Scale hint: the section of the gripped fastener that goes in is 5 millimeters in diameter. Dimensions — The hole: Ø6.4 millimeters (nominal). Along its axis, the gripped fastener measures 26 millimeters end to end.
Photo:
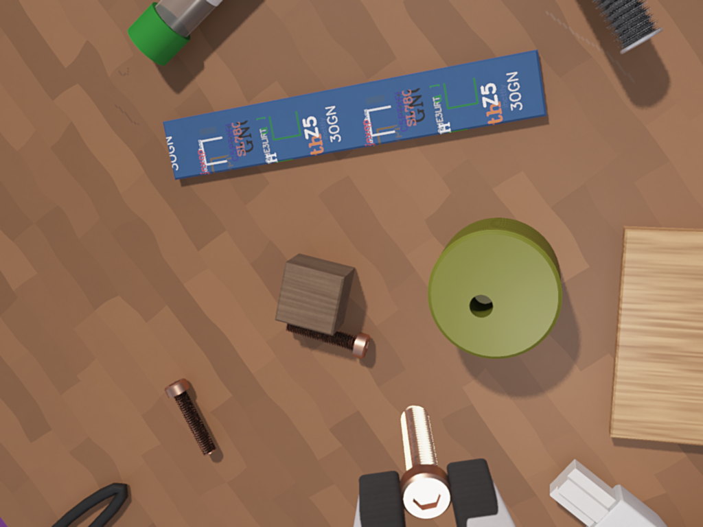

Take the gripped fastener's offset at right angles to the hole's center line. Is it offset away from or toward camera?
Away
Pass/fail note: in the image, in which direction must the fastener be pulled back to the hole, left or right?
Right
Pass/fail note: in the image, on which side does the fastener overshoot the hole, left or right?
Left
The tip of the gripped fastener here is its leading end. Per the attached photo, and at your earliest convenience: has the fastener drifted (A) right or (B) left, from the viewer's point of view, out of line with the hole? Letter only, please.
B
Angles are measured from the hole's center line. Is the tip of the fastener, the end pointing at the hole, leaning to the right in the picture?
No
